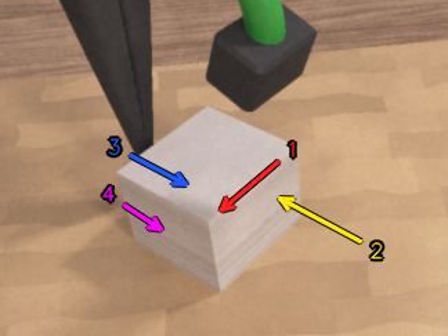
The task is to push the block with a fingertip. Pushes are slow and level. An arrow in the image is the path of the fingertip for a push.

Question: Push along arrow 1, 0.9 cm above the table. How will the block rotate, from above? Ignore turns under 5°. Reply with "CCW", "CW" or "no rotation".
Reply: no rotation
